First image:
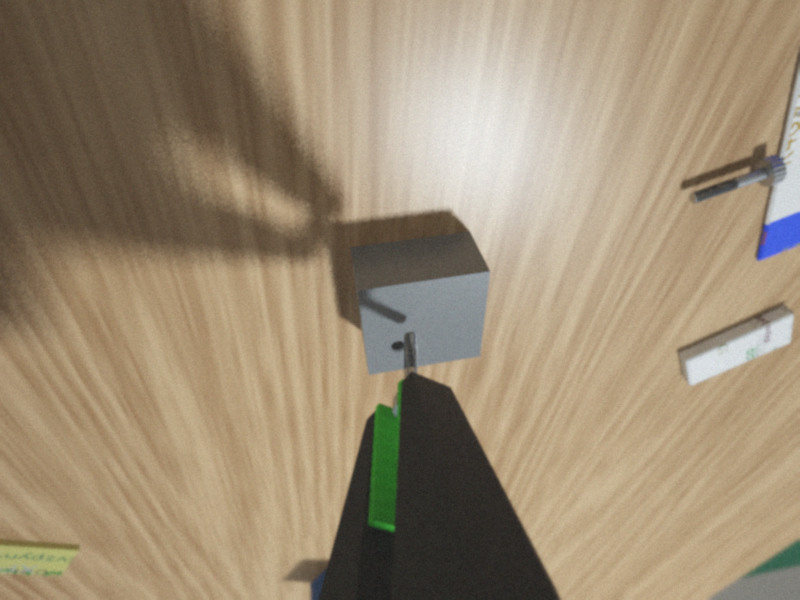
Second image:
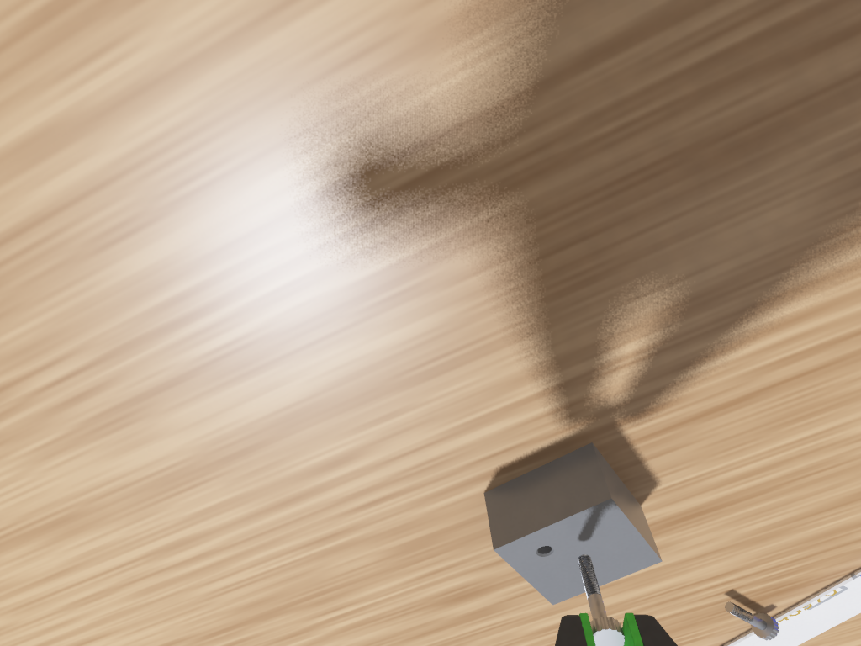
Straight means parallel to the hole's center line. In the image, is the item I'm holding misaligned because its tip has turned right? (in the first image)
Yes
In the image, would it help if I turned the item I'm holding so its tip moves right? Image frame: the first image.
No
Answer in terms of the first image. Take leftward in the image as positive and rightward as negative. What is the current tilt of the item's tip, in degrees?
-10°
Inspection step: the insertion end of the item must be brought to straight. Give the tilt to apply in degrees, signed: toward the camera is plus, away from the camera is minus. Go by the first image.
4°
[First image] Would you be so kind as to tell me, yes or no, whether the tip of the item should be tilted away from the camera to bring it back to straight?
No
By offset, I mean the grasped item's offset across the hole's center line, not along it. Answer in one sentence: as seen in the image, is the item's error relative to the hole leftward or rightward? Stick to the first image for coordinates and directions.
Its error is rightward.
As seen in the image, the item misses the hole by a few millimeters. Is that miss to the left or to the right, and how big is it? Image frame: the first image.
To the right, 3.4 mm
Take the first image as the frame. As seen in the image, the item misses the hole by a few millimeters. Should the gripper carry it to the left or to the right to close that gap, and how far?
To the left, 3.4 mm
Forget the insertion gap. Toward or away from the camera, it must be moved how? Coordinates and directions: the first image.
Away from the camera
